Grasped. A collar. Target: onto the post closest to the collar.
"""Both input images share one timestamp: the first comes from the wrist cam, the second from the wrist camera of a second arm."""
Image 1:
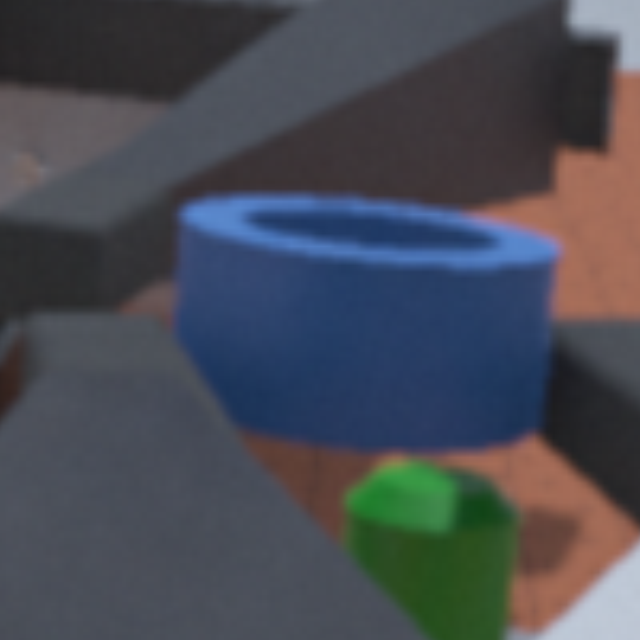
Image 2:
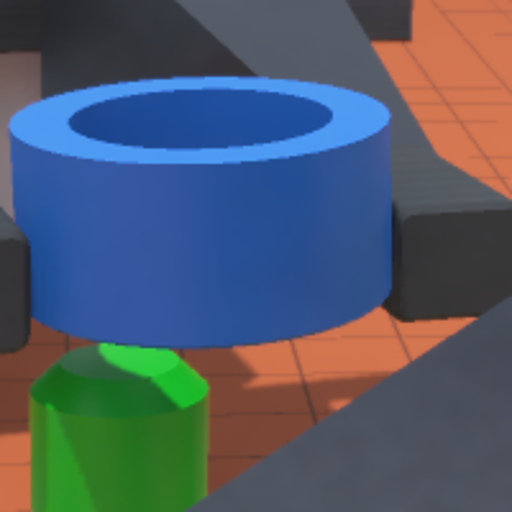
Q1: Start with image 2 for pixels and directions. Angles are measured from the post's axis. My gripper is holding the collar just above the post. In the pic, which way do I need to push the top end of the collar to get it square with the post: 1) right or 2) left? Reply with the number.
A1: 1
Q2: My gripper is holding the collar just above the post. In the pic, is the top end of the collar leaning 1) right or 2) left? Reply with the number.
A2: 2
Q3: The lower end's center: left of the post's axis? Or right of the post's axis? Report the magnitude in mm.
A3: right, 6.0 mm
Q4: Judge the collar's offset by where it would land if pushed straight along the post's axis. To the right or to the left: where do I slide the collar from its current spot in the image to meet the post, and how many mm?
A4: To the left, 6.0 mm
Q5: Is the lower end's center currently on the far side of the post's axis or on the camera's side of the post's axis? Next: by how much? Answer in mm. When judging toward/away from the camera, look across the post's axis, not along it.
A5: far side, 1.1 mm
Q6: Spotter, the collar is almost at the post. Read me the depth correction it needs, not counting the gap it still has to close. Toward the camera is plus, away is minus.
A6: +1.1 mm
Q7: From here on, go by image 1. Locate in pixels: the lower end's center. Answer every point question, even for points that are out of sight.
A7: [353, 408]
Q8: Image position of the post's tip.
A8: [436, 477]
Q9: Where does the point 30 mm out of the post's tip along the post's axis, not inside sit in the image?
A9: [464, 35]
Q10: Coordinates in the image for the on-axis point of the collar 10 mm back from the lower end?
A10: [368, 262]
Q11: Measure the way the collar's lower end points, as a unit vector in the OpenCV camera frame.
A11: [-0.05, 0.98, 0.20]
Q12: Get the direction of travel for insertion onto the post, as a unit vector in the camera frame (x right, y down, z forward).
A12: [-0.01, 0.98, 0.20]
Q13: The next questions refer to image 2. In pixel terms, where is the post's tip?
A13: [119, 360]
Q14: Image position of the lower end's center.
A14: [207, 291]
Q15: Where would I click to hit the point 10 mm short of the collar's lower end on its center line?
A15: [202, 150]
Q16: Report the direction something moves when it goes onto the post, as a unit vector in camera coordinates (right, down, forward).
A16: [-0.04, 0.97, 0.26]
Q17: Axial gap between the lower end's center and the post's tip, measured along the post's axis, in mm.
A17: 4.6 mm
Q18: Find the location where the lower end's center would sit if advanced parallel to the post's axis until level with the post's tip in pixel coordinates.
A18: [206, 354]
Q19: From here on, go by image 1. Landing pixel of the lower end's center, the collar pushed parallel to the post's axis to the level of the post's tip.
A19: [348, 474]
